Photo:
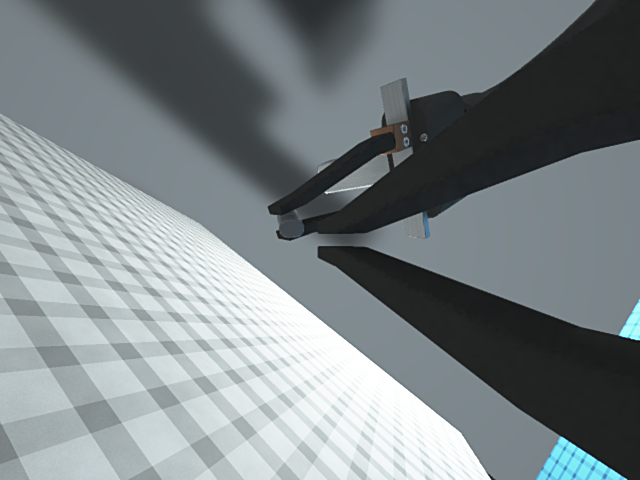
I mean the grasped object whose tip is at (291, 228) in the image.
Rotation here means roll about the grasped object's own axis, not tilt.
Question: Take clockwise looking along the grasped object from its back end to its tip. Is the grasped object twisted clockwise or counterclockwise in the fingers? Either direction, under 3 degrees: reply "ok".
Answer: counterclockwise
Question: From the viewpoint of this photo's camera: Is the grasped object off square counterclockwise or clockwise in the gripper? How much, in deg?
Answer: clockwise, 15 degrees
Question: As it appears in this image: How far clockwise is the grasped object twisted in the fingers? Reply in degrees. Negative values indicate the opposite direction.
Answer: 15
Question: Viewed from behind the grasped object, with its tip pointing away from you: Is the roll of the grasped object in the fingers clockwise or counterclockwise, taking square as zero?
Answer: counterclockwise
